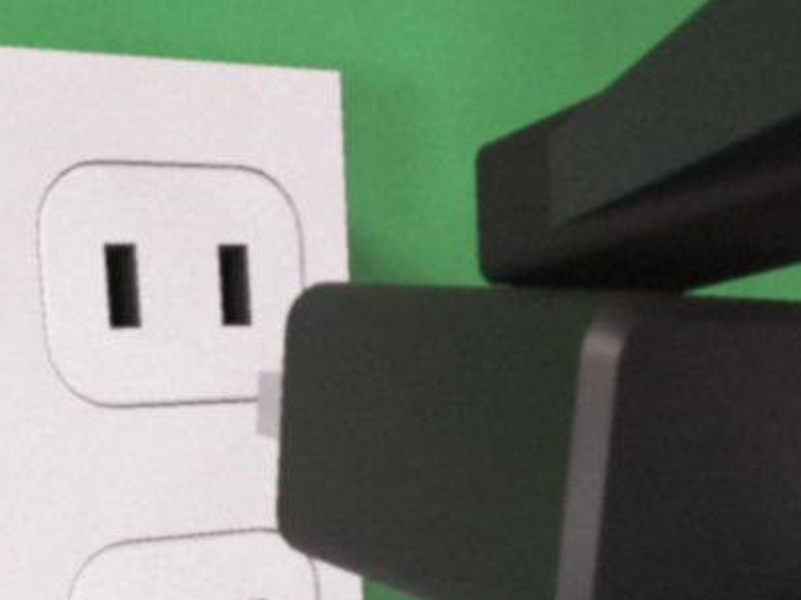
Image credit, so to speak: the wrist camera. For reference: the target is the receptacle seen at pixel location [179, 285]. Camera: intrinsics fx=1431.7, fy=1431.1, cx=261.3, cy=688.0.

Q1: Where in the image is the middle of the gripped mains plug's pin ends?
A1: (317, 403)

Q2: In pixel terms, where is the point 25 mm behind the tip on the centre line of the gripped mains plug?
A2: (452, 428)

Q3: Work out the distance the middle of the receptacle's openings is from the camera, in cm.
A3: 15.3 cm

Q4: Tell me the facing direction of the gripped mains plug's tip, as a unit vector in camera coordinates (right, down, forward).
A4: [-0.44, -0.26, 0.86]

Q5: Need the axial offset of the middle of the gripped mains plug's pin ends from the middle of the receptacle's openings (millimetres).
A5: 7

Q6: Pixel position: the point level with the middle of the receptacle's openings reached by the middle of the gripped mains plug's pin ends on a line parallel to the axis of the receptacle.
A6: (282, 405)

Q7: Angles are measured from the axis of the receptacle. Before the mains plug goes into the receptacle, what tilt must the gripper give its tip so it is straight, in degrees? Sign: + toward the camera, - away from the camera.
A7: +3°

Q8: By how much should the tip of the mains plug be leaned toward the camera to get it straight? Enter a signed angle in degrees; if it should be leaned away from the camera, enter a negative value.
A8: 3°

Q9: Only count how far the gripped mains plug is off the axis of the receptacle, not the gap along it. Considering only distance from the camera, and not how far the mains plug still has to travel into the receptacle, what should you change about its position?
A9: Move it closer to the camera

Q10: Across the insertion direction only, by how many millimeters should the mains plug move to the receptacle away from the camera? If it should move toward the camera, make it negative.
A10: -10 mm

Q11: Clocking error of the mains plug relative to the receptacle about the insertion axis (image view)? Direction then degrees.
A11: CW 3 deg

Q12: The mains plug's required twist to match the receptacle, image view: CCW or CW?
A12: CCW

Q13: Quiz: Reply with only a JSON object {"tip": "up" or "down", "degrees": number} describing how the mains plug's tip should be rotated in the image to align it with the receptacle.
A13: {"tip": "down", "degrees": 7}

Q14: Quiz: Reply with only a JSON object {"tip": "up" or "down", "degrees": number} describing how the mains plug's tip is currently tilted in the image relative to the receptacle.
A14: {"tip": "up", "degrees": 7}

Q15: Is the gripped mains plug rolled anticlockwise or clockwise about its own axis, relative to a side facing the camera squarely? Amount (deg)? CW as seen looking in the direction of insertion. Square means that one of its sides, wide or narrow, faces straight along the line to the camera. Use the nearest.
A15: 9° anticlockwise

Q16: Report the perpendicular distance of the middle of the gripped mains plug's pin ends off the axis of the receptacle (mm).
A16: 17
